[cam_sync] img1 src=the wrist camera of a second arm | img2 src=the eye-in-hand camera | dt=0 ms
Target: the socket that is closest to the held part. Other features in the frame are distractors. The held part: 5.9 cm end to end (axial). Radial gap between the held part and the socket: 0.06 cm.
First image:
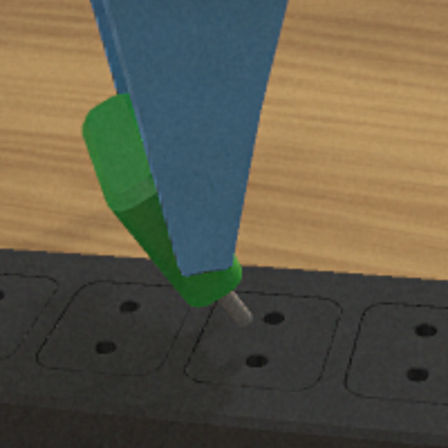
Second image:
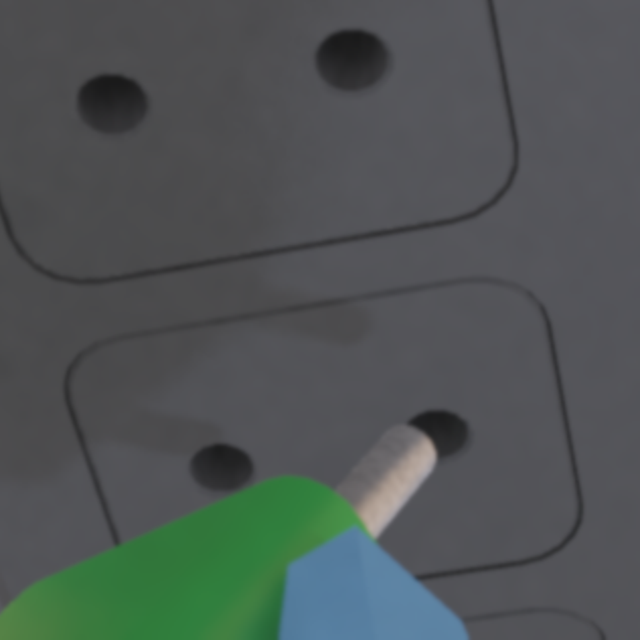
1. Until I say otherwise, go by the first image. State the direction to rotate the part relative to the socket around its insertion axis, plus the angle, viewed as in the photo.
clockwise, 28°
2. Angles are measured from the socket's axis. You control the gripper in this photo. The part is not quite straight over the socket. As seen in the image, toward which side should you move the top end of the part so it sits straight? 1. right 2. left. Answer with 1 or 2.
1
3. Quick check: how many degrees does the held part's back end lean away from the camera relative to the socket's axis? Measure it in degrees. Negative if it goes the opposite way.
-21
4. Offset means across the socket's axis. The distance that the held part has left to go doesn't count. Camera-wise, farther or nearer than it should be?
Farther
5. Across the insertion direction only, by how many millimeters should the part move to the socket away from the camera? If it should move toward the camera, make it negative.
-2.6 mm
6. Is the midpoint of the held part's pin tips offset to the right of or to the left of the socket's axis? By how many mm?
7.3 mm left
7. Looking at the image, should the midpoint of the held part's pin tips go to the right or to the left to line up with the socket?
right
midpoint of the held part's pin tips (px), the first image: [232, 293]
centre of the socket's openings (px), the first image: [265, 338]
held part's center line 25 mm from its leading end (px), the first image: [188, 234]
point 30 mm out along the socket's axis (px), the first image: [259, 232]
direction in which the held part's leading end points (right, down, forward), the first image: [0.31, 0.50, 0.80]
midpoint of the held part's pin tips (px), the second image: [322, 486]
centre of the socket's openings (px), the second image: [327, 454]
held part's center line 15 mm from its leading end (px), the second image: [233, 585]
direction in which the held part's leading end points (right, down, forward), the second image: [0.49, -0.30, 0.82]
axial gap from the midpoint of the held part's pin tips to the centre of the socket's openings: 12.0 mm
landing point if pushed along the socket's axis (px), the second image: [317, 386]
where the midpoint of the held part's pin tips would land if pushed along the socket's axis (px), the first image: [235, 334]
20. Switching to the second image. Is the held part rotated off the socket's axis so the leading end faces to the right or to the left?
right
